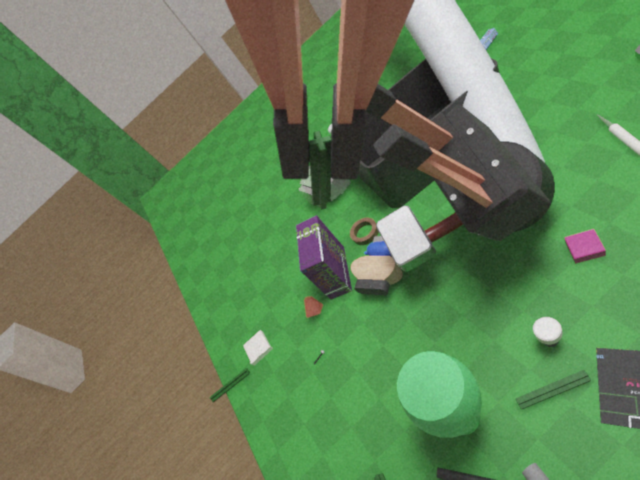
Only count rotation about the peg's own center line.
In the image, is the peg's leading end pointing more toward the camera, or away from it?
away

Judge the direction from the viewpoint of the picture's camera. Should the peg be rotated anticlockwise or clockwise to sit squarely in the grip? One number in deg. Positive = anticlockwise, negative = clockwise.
-16

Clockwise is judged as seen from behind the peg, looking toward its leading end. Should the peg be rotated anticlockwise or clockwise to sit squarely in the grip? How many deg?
clockwise, 16°

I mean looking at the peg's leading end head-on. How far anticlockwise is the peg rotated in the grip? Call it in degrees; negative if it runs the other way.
-16
